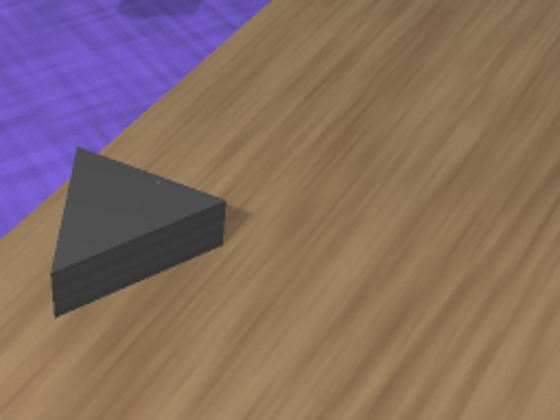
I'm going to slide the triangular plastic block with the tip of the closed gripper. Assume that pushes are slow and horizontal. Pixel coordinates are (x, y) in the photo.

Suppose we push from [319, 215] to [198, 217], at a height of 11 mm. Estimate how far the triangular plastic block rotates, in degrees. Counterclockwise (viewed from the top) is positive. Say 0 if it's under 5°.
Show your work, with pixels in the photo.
In the photo, it goes mostly left.
The center of mass is at [118, 226]. Projected to the push's height, it's at [118, 217].
The push's line passes through the center of mass.
Pushing left, through the center of mass, slides it with almost no turn.
Answer: 0
